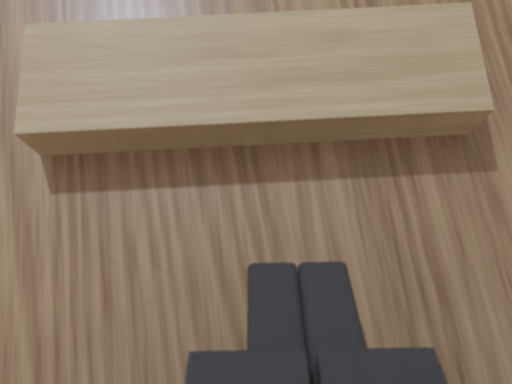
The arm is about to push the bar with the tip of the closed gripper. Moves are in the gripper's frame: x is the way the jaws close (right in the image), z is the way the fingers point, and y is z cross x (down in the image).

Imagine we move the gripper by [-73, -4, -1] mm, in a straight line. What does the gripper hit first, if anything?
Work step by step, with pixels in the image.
Path of the gripper's tip: [296, 290] to [15, 286]
Height above the table: 12 mm to 16 mm
Nothing is in the way.
Answer: Nothing

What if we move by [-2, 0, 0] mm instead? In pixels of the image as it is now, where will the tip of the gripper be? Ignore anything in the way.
[287, 290]

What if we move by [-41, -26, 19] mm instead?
[144, 170]
